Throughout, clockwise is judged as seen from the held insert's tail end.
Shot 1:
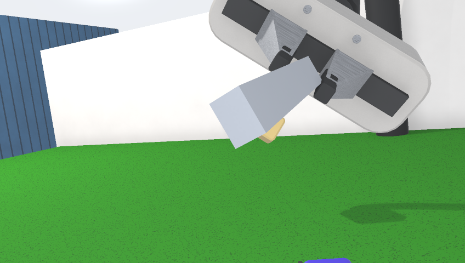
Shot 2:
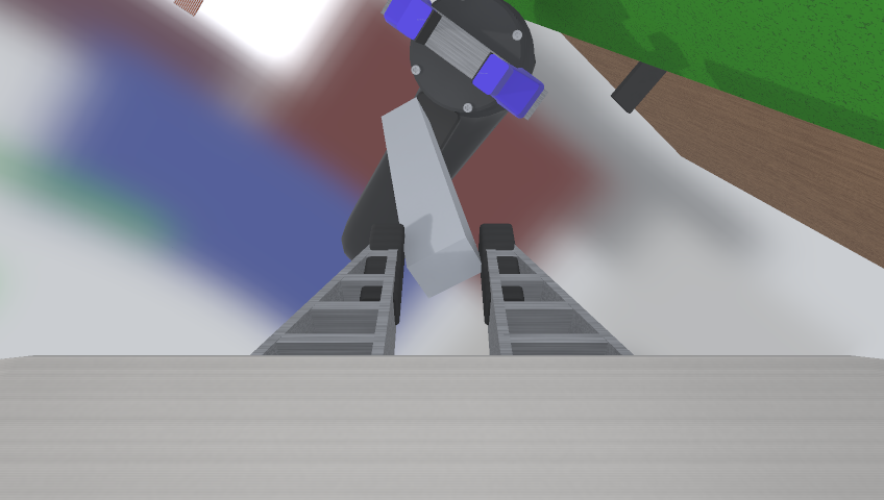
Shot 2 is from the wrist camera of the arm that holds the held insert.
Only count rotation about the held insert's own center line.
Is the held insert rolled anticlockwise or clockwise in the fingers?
Anticlockwise
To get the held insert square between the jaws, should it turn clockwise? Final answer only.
Yes
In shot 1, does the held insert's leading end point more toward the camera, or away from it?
Toward
